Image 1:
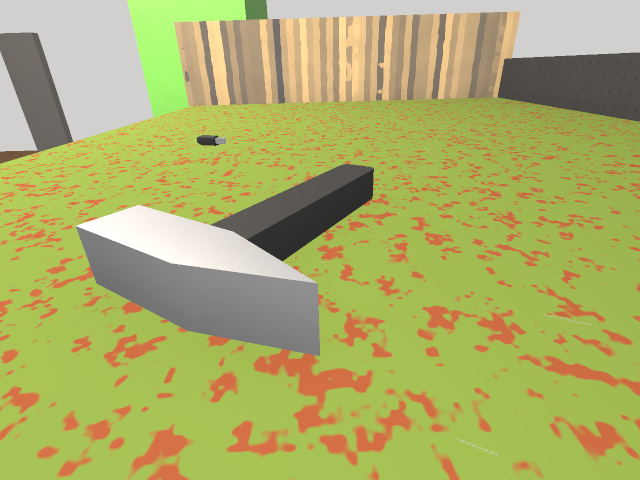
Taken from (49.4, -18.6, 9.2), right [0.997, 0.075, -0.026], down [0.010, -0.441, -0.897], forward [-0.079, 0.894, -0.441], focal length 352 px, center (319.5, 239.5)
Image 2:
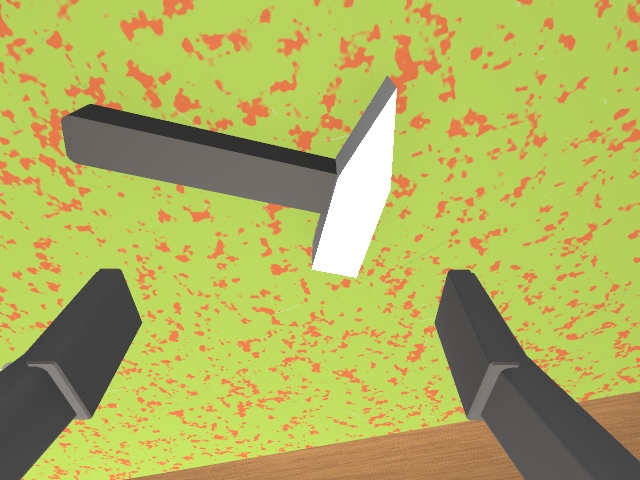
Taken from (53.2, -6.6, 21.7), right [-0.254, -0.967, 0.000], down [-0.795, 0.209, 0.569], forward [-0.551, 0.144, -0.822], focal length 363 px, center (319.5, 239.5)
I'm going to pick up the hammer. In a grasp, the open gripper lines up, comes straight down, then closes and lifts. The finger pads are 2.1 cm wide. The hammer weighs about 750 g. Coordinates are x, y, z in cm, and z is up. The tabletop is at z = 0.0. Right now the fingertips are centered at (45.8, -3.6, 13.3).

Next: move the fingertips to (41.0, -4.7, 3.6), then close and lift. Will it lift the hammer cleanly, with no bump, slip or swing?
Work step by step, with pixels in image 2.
Open fingertips: (260, 236) and (420, 236)
Their height above the table: 3.6 cm
Way in: clear.
Between the pads: nothing. They close 0.5 cm short of it.
Answer: No.

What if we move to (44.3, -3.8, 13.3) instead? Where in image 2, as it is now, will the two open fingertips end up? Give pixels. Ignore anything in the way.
(162, 327) and (449, 328)

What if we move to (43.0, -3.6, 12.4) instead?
(183, 332) and (439, 333)

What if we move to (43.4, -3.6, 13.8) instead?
(165, 357) and (449, 357)
